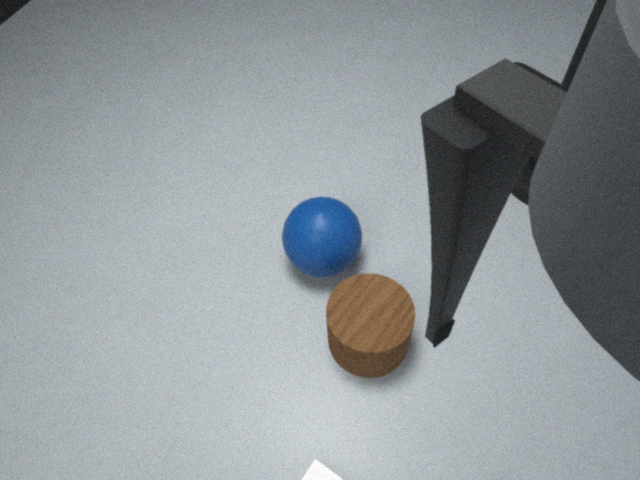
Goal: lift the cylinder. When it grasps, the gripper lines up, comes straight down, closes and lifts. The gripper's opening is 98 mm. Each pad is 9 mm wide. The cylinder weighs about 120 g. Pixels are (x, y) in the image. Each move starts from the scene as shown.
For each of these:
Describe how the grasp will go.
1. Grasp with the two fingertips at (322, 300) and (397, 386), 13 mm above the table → It's held firmly, and lifts cleanly.
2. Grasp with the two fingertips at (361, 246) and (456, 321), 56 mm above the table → The fingers miss it, and close on air.
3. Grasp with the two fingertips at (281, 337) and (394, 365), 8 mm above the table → A finger hits the cylinder on the way in.
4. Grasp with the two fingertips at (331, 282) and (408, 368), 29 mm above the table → It's held firmly, and lifts cleanly.
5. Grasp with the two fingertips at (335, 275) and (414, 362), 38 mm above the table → It's held firmly, and lifts cleanly.
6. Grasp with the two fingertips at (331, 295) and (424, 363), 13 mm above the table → It's held firmly, and lifts cleanly.
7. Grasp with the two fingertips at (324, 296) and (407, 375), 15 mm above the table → It's held firmly, and lifts cleanly.
